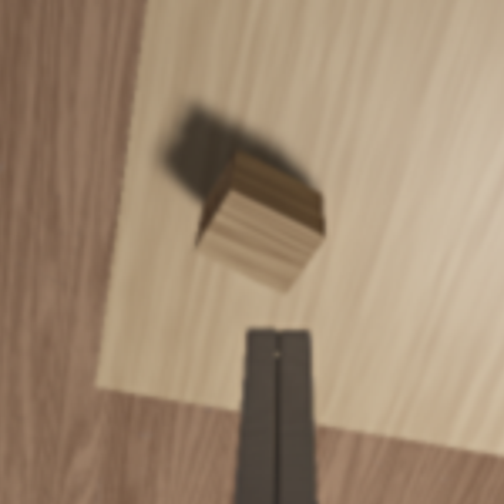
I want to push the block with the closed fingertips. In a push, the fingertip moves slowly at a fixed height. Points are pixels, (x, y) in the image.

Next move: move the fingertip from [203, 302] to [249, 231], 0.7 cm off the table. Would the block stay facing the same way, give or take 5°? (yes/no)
yes

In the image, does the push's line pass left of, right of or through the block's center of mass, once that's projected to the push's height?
Through it
